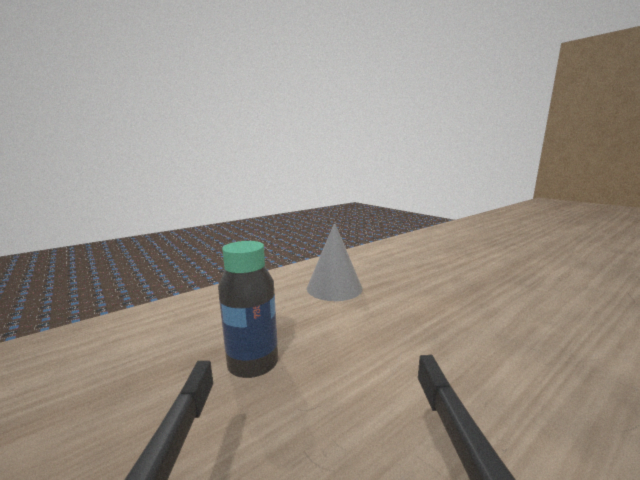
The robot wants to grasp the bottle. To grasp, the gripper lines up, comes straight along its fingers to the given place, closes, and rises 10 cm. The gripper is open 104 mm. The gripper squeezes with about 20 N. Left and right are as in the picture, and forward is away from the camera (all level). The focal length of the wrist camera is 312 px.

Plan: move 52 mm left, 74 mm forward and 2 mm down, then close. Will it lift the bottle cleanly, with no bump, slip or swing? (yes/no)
yes
